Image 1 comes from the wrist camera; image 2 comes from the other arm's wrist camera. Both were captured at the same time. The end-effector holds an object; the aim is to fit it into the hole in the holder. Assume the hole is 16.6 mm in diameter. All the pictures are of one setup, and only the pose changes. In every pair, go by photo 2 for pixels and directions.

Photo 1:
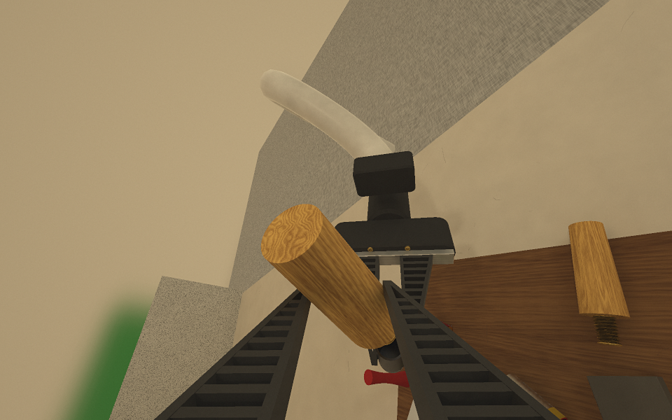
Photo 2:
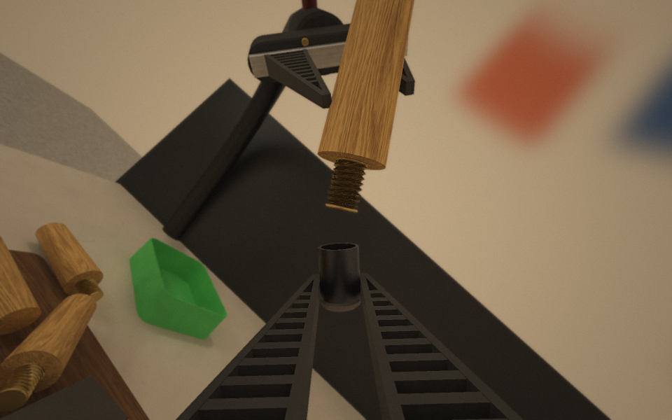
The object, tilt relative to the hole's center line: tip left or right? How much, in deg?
Left, 15°

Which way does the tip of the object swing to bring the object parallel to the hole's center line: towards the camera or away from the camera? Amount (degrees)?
Away, 3°

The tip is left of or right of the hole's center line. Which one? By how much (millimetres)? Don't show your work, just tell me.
Right, 2.1 mm
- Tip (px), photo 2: (341, 209)
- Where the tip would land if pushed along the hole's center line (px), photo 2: (342, 246)
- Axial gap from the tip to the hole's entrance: 17.4 mm

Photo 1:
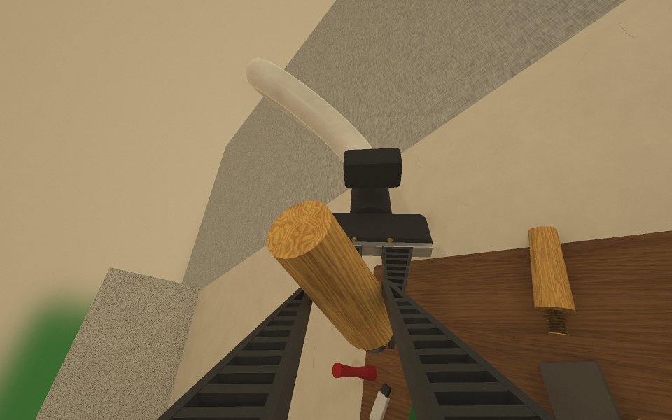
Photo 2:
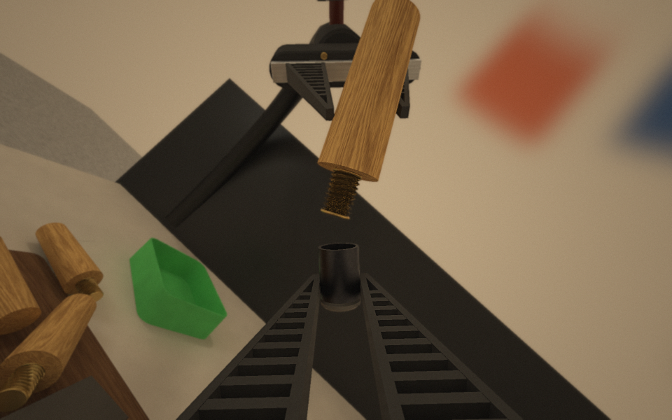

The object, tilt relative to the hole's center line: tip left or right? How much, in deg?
Left, 19°

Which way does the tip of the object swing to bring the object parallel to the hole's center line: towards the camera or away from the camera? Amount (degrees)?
Away, 3°

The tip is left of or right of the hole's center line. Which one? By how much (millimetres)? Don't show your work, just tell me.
Left, 1.0 mm
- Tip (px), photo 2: (334, 215)
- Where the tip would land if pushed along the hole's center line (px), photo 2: (336, 242)
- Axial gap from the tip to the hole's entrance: 14.0 mm

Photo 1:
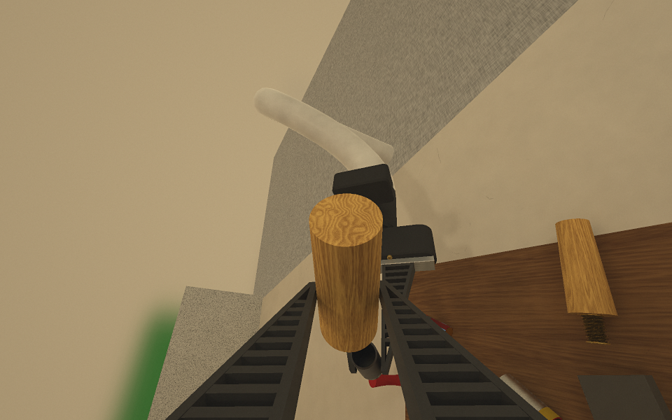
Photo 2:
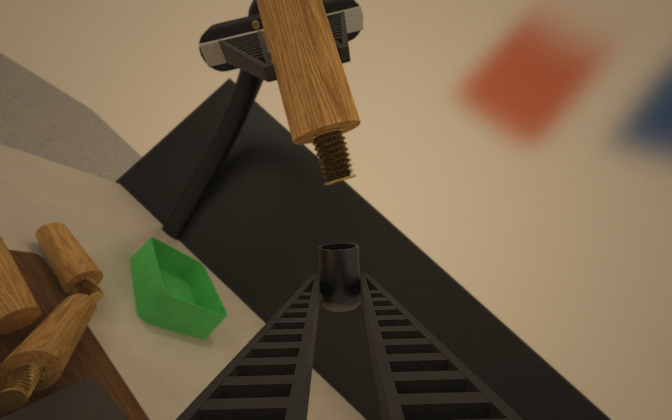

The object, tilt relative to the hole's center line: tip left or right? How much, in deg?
Right, 13°

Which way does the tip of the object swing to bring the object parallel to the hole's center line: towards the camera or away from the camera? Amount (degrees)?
Towards, 2°

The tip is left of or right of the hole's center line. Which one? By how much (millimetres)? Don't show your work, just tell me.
Right, 2.6 mm
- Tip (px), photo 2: (340, 181)
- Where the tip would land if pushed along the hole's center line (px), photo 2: (343, 246)
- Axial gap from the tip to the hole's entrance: 30.6 mm

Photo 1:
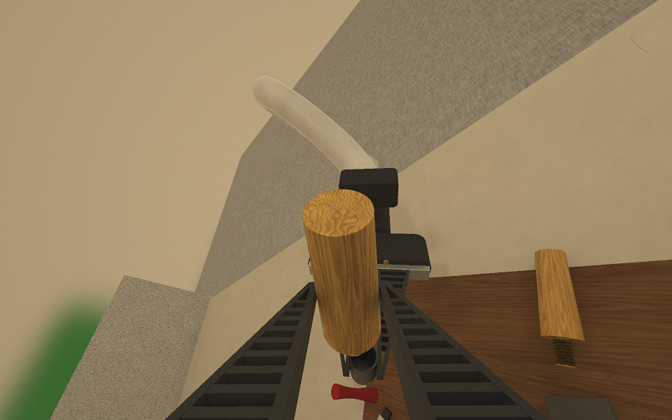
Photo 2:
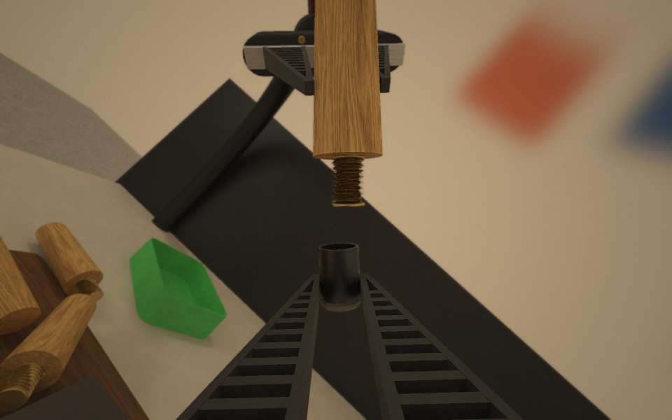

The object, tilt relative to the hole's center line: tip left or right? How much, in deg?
Left, 2°

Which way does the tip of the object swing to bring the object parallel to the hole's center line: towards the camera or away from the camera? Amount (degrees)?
Towards, 2°

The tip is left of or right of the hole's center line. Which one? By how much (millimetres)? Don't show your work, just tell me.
Right, 5.7 mm
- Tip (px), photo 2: (348, 205)
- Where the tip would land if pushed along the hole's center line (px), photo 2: (350, 245)
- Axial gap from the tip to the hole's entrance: 19.0 mm

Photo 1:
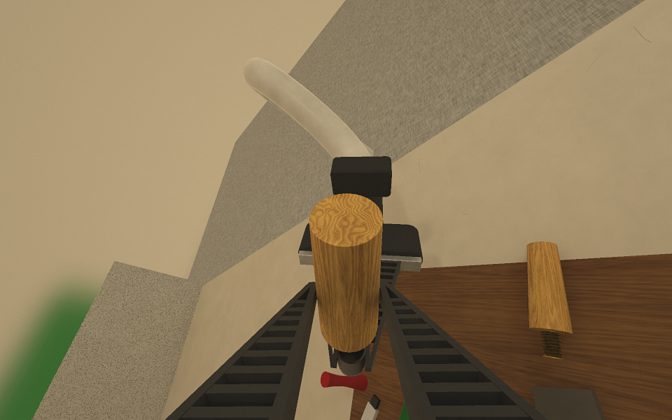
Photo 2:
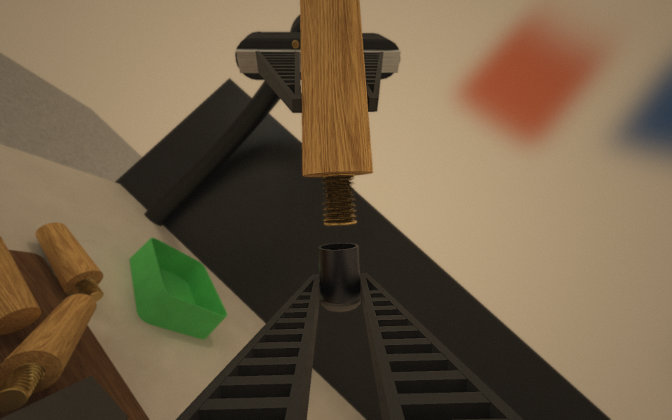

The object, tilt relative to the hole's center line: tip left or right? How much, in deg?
0°

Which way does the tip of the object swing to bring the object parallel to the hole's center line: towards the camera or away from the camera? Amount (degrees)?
0°

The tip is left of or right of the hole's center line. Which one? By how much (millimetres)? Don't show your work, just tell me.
Right, 1.4 mm
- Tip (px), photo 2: (340, 223)
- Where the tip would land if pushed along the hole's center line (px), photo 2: (341, 246)
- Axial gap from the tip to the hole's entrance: 10.8 mm
